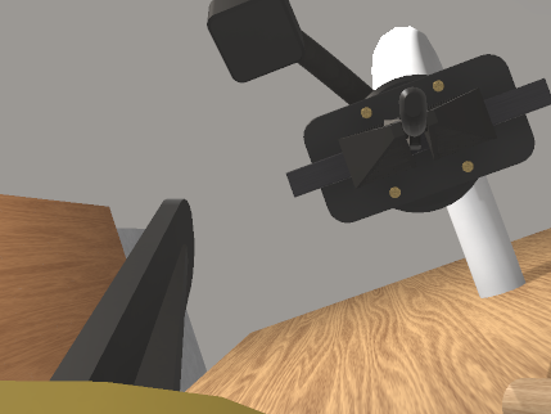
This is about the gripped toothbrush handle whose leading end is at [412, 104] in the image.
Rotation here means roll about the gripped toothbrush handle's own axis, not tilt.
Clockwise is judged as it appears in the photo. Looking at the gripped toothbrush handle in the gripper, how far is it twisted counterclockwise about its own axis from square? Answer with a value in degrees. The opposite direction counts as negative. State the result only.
-17

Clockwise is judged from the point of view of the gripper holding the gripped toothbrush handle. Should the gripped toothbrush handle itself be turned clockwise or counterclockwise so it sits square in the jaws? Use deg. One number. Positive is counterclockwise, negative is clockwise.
-17
